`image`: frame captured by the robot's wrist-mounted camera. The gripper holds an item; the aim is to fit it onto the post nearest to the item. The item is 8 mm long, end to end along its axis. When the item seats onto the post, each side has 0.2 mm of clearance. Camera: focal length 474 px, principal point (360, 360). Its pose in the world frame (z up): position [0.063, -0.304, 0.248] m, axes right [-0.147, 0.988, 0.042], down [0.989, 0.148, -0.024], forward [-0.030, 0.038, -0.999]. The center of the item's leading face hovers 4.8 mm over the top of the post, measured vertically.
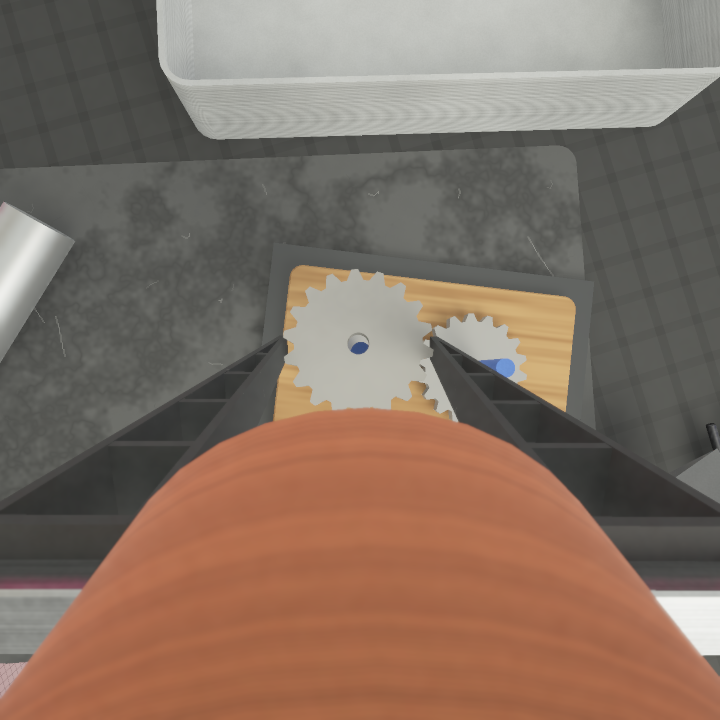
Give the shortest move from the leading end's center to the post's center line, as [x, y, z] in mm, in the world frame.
[1.9, 1.5, 0.0]
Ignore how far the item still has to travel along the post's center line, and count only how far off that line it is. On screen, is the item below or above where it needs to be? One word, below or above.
above
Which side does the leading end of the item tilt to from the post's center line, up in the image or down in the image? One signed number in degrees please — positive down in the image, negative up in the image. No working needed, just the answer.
2.1
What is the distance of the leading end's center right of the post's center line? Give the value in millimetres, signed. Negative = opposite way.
-1.2
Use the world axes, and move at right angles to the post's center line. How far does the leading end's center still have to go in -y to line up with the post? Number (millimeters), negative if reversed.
-1.5
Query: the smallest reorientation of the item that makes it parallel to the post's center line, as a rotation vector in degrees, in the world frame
[-2, 2, 0]
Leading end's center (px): (358, 345)
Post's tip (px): (360, 351)
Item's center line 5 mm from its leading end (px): (358, 344)
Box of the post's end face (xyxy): [351, 341, 370, 361]
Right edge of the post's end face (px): (370, 351)
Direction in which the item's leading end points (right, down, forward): [-0.01, 0.06, 1.00]
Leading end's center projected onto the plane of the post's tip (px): (357, 346)
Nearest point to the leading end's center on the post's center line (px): (361, 351)
